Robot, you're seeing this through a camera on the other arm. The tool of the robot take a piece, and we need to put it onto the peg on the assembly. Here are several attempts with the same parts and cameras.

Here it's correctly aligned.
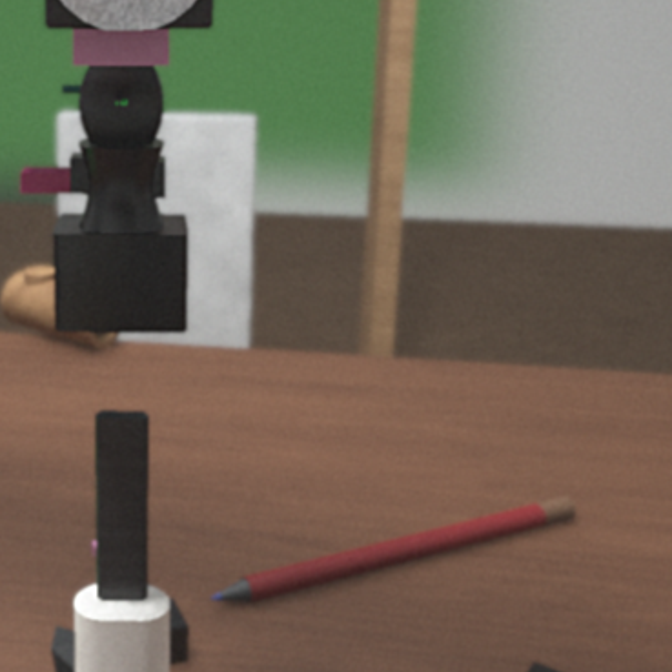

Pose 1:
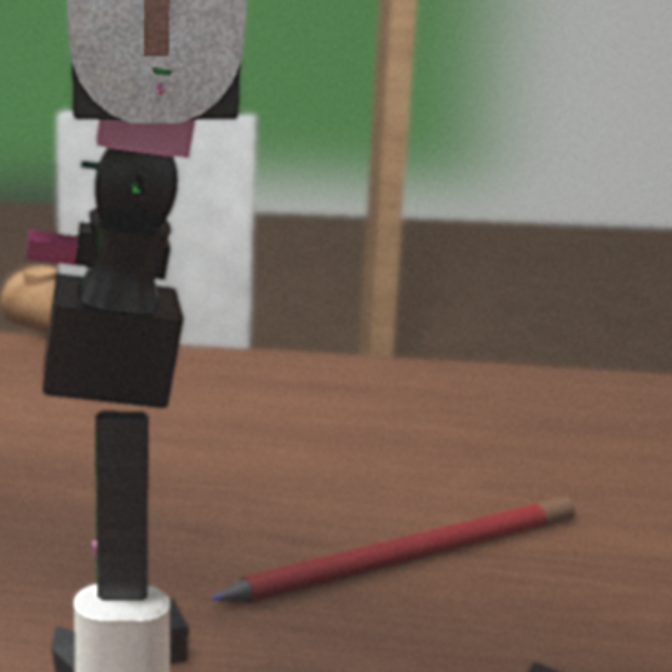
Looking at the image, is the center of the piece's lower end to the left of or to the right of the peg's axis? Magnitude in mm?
2.5 mm left
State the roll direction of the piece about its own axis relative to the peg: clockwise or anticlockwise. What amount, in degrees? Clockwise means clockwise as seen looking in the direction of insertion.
5 degrees anticlockwise
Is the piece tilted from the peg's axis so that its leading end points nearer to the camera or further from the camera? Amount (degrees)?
5 degrees further
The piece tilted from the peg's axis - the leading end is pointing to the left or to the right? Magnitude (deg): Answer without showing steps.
9 degrees left
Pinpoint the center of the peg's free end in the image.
(121, 411)

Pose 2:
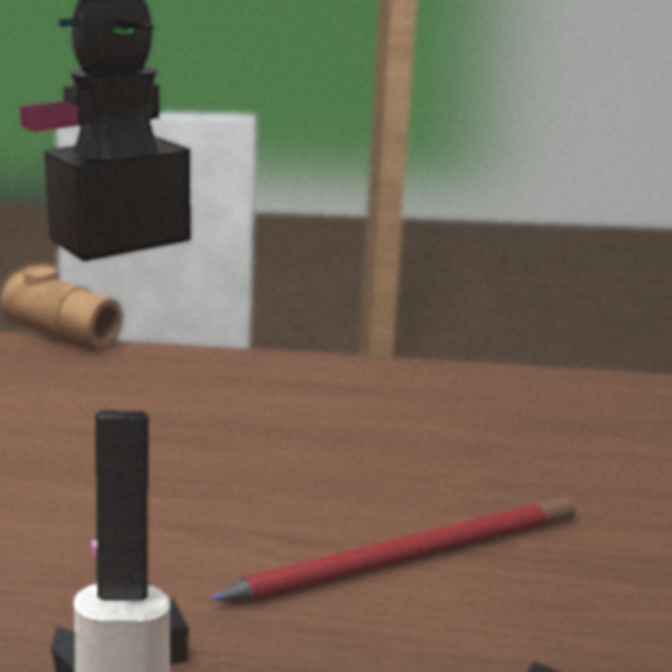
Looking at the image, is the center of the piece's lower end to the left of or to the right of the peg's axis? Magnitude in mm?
0.3 mm left
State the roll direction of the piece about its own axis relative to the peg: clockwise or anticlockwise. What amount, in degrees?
29 degrees anticlockwise
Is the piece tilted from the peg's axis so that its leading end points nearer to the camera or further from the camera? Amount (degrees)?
4 degrees further
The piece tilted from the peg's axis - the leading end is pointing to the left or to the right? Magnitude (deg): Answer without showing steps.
2 degrees right
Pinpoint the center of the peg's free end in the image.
(121, 411)

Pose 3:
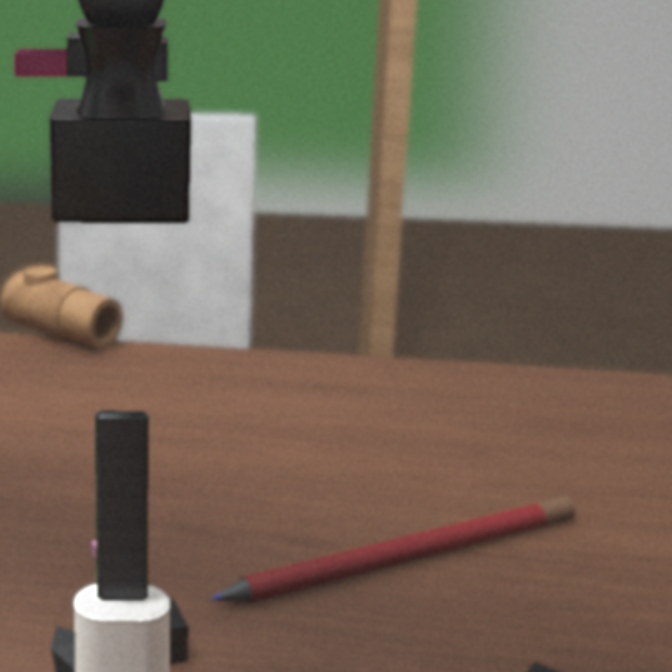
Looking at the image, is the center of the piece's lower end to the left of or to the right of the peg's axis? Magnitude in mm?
0.0 mm
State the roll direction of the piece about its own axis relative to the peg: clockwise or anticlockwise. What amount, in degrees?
0 degrees
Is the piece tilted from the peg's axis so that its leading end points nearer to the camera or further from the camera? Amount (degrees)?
6 degrees further
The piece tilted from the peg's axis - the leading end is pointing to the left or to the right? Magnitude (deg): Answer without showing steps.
0 degrees
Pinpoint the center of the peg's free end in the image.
(121, 411)

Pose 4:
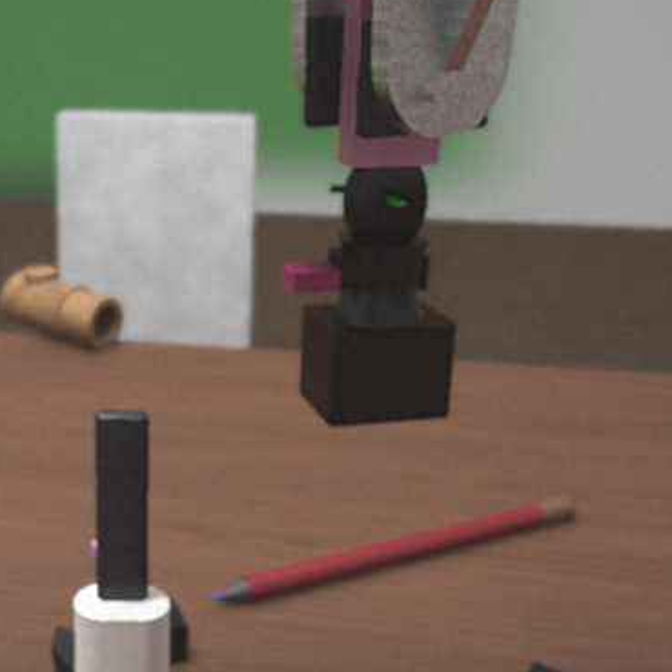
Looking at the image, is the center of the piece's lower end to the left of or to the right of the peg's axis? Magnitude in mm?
34.6 mm right
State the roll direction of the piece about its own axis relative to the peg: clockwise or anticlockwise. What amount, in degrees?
12 degrees anticlockwise
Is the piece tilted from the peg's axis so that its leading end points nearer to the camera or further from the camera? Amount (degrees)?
0 degrees
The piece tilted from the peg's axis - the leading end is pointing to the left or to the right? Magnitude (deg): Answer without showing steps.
0 degrees
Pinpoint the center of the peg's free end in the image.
(121, 411)

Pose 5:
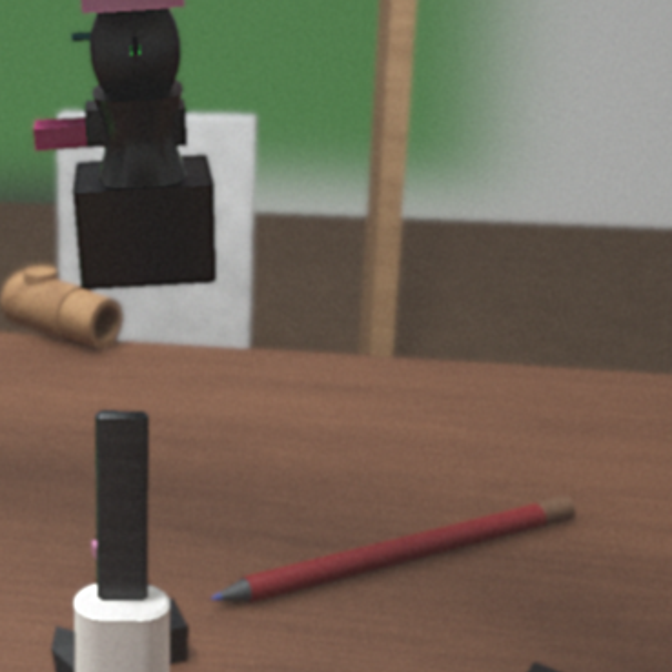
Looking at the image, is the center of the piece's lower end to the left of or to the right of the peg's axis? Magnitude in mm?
3.5 mm right
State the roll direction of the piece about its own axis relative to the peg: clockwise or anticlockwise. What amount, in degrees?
1 degree anticlockwise
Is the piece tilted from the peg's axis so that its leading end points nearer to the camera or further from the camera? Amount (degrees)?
9 degrees further
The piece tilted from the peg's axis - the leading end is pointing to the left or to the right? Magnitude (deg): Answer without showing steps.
3 degrees right
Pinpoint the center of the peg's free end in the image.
(121, 411)

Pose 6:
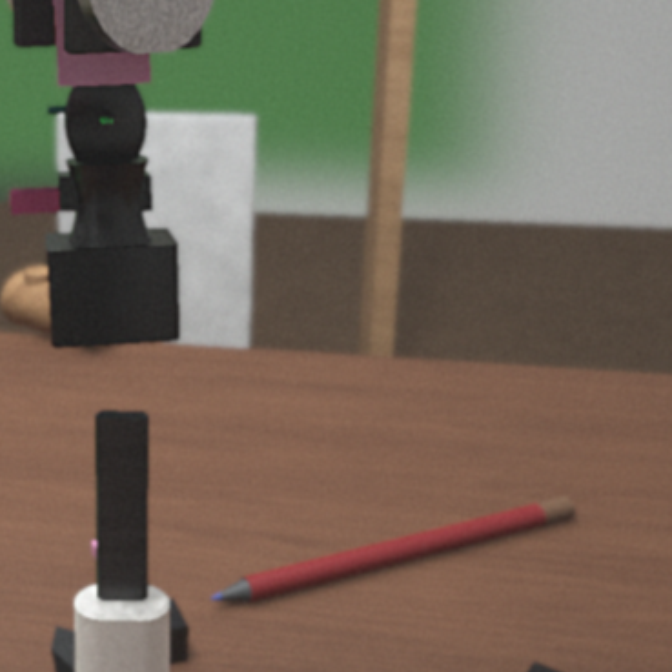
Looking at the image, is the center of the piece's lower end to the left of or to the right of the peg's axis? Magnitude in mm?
1.2 mm left
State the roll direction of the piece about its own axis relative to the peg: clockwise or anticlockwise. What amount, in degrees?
6 degrees anticlockwise
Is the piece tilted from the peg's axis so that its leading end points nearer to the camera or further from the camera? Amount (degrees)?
2 degrees nearer
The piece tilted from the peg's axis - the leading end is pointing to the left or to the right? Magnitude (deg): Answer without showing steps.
2 degrees right
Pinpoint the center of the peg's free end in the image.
(121, 411)

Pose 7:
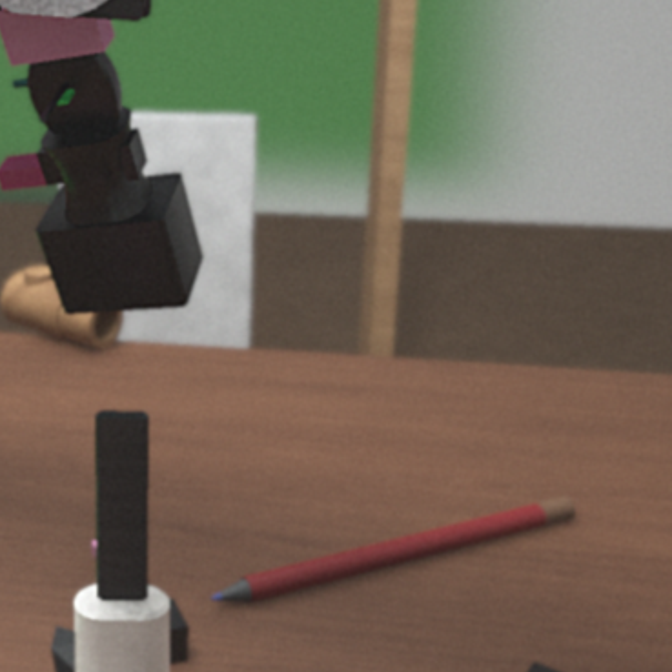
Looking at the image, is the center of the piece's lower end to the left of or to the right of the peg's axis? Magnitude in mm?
1.8 mm right
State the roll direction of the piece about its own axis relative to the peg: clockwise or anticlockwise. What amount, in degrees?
16 degrees clockwise
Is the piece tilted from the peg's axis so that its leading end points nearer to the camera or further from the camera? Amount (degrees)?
16 degrees further
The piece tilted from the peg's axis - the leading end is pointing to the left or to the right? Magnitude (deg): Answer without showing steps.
15 degrees right
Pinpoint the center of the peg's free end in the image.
(121, 411)
